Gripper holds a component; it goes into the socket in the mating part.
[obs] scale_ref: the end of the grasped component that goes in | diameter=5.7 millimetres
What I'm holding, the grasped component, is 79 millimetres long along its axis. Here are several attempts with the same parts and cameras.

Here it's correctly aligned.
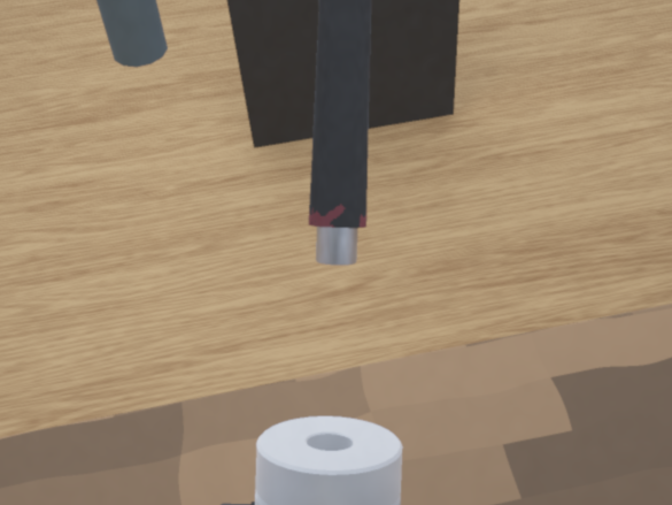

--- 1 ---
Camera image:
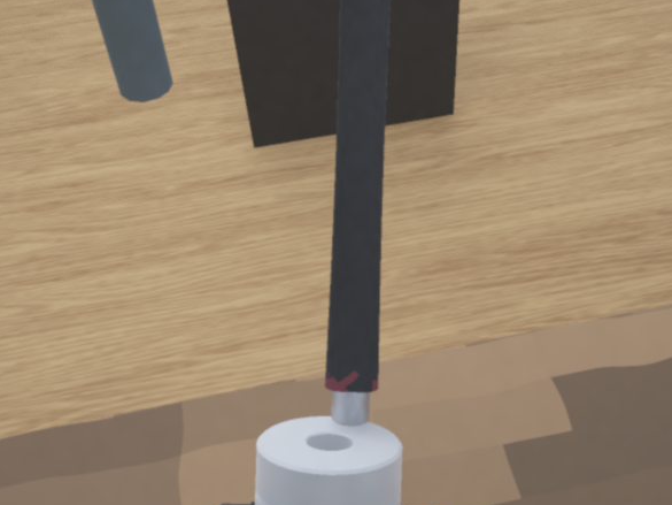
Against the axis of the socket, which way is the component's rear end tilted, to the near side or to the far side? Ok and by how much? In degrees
0°

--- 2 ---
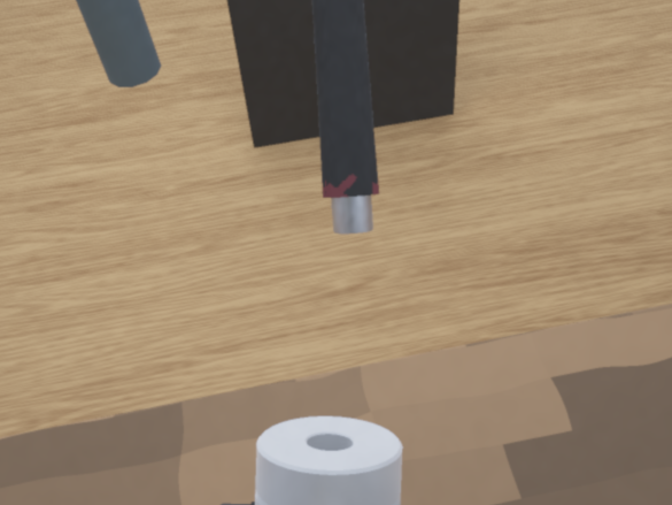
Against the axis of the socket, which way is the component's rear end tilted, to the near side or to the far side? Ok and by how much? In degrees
0°

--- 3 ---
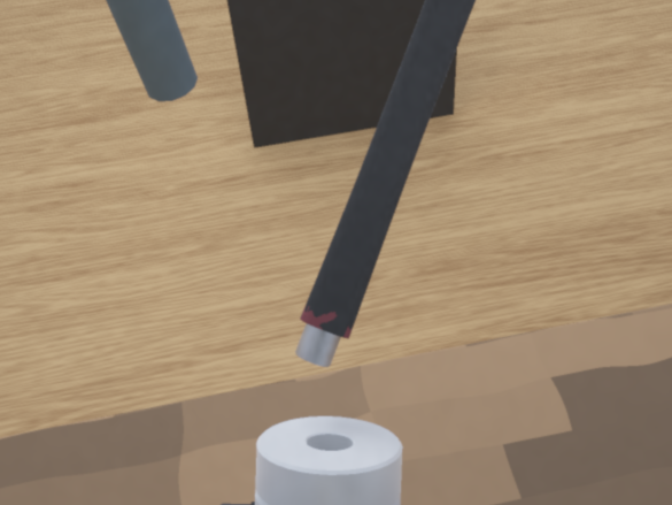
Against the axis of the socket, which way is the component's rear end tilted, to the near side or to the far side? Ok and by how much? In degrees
Far side, 6°

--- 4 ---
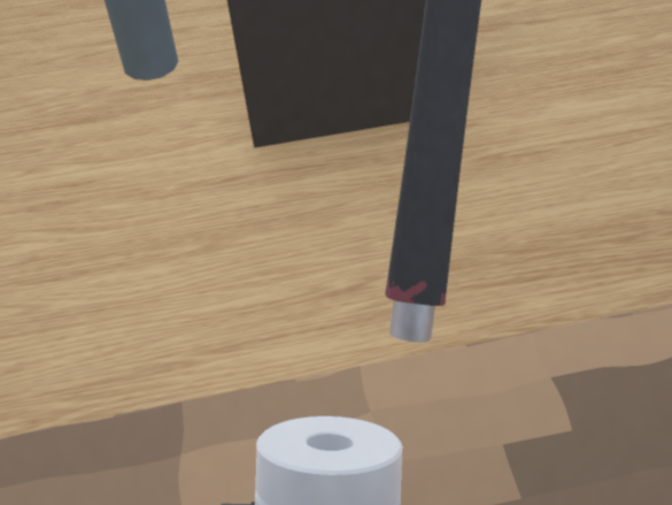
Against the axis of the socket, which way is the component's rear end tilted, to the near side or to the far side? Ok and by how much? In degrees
Near side, 1°

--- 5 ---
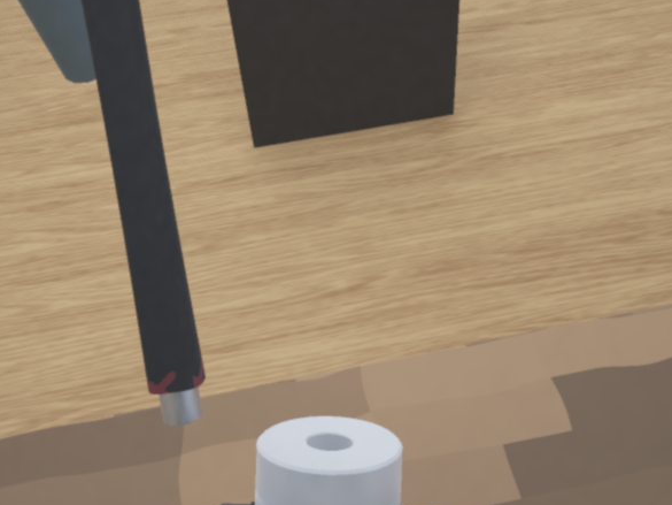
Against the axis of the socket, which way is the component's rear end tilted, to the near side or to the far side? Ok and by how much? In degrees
Near side, 4°

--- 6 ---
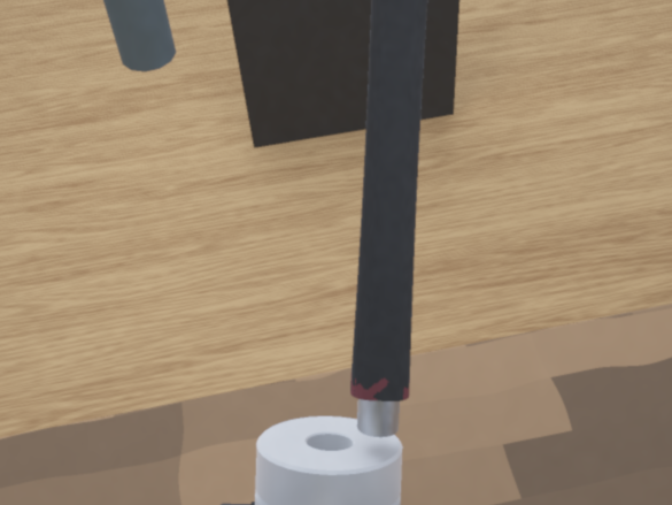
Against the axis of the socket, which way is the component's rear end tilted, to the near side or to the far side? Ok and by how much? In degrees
Near side, 2°

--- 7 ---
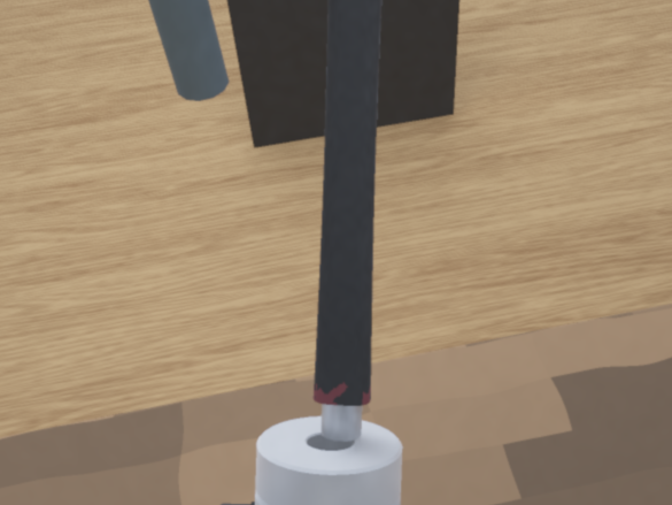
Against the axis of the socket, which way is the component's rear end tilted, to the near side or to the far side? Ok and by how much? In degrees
Far side, 1°
